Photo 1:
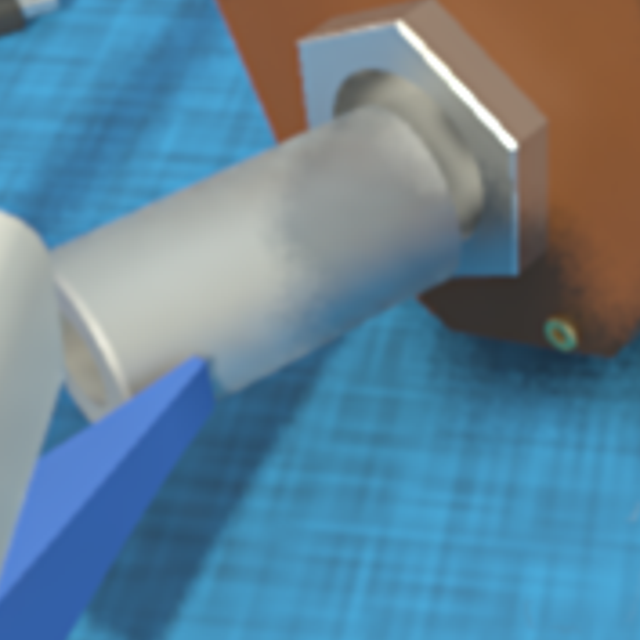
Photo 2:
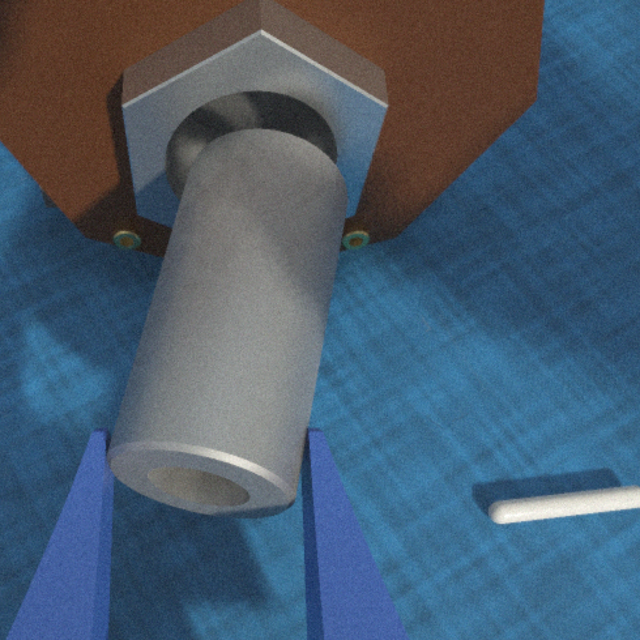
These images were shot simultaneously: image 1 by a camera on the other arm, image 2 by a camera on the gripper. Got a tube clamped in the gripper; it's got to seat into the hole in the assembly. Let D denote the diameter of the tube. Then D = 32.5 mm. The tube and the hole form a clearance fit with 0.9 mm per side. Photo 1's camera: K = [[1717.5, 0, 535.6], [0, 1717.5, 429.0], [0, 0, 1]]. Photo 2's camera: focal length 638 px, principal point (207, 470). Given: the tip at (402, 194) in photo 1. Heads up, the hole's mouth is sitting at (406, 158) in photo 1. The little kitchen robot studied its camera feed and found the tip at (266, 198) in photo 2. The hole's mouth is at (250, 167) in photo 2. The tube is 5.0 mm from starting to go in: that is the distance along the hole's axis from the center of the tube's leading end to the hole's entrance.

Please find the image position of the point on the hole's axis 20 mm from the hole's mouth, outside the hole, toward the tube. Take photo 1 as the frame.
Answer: (327, 218)
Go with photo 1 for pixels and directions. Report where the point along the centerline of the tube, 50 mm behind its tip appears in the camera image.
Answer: (148, 320)
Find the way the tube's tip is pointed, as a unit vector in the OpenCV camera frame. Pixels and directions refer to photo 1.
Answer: [0.77, -0.46, 0.44]
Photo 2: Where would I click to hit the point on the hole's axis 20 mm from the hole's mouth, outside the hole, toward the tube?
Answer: (252, 250)
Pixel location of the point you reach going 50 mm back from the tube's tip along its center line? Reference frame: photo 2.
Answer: (214, 419)
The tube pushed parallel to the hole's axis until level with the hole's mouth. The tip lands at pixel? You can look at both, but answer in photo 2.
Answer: (265, 178)
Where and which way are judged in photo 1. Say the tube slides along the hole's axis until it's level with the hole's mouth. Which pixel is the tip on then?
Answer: (421, 179)
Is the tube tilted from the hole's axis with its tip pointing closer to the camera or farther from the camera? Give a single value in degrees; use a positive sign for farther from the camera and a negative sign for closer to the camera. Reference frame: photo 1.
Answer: -8
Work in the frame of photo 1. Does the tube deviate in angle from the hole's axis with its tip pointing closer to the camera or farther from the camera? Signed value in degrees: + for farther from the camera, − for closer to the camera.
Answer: -8
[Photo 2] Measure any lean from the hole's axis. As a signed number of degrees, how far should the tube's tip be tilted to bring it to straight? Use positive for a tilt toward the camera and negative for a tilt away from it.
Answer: +2°
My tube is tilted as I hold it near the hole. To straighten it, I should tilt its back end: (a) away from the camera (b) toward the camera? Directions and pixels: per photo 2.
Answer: a
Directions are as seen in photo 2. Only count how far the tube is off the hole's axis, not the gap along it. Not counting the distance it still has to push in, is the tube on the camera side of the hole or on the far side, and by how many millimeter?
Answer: On the far side, 3 mm.
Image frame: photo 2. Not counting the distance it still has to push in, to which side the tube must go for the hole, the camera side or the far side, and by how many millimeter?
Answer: To the camera side, 3 mm.
